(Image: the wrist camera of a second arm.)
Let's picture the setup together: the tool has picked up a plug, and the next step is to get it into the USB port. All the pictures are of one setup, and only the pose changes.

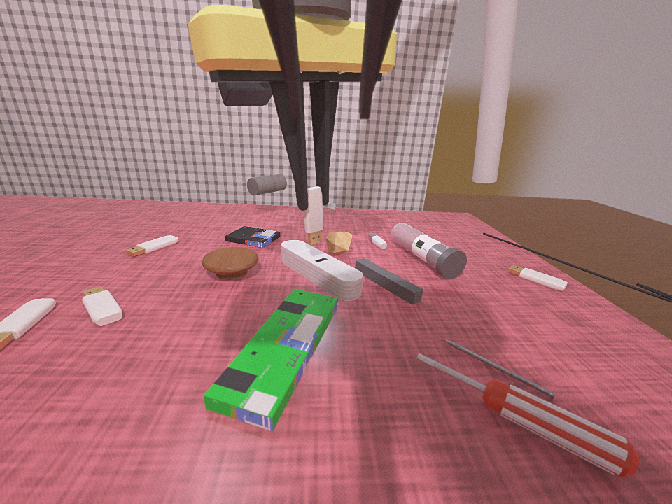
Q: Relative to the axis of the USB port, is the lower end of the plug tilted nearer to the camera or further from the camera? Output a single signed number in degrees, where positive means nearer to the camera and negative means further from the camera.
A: -4
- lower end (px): (315, 242)

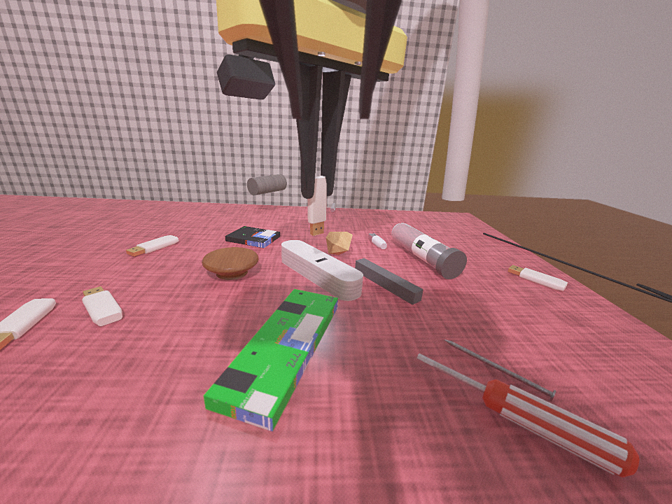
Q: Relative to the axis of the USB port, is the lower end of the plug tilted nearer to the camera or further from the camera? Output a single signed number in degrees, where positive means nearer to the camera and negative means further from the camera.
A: -2
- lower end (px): (317, 233)
